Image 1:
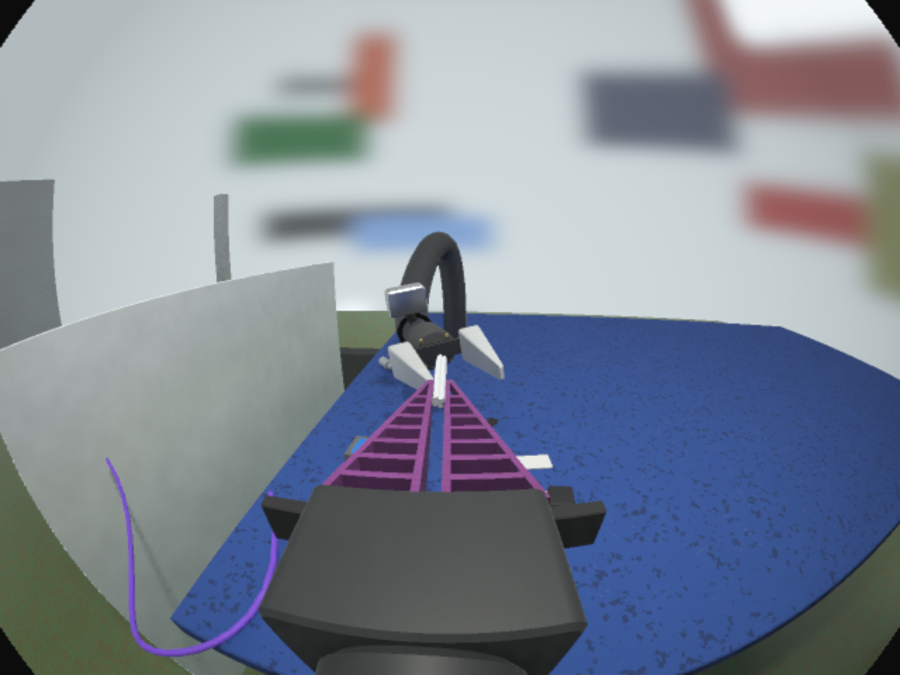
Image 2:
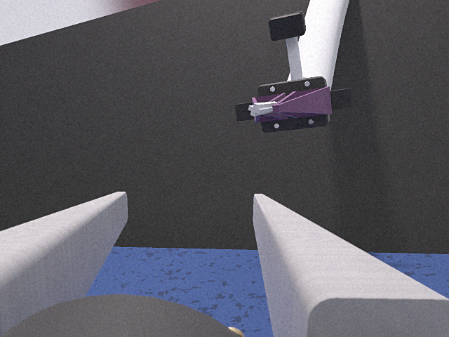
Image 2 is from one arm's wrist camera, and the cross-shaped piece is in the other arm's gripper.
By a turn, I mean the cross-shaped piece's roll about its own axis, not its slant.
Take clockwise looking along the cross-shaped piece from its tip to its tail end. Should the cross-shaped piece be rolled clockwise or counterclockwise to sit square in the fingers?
counterclockwise
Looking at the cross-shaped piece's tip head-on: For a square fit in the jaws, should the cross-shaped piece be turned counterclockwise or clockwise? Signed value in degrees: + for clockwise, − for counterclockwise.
-27
